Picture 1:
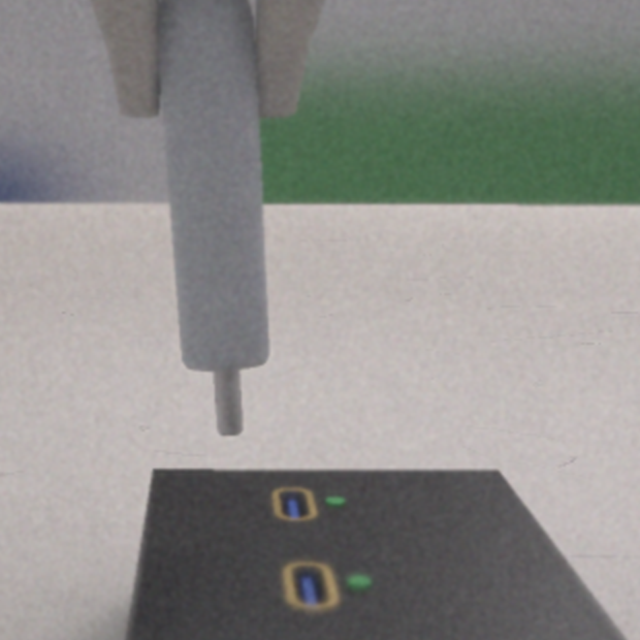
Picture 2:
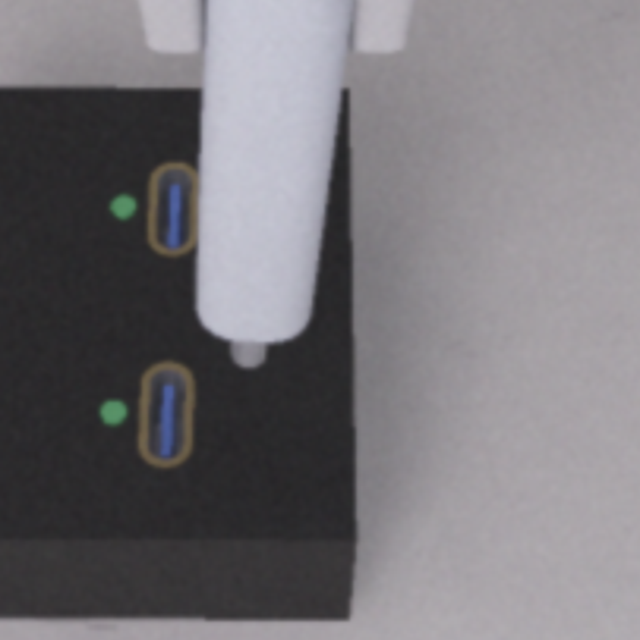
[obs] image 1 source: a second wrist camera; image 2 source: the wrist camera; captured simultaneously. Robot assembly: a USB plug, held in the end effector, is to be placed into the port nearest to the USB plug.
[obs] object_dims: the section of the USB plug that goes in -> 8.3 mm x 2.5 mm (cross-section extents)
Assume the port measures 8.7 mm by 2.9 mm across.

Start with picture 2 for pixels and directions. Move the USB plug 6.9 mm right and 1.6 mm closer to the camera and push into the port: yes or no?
No. That move goes the wrong way. Swing the USB plug's top 4 deg left, pivoting on its tip. Move the USB plug 6.9 mm left and 1.6 mm closer to the camera. Then slide it straight in.
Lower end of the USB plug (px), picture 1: (229, 424)
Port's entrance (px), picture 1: (294, 503)
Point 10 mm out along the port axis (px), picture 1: (297, 409)
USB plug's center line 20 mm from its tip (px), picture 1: (216, 213)
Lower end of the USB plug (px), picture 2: (248, 324)
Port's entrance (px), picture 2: (166, 414)
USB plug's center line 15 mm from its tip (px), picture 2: (260, 188)
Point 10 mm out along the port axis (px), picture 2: (158, 338)
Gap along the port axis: 9.0 mm
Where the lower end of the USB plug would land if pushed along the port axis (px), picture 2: (250, 393)
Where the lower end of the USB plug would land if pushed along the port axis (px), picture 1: (229, 510)
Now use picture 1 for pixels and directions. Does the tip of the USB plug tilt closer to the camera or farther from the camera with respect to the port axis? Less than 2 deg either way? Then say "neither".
neither
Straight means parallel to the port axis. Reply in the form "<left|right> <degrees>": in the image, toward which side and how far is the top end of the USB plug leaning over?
left 4
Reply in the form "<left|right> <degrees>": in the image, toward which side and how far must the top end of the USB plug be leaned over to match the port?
right 4
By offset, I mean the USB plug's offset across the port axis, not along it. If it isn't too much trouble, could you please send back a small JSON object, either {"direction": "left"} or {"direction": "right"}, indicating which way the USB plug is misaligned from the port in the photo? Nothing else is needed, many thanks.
{"direction": "left"}
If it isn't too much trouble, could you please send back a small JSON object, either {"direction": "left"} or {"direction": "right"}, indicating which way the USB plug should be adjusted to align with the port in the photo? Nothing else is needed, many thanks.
{"direction": "right"}
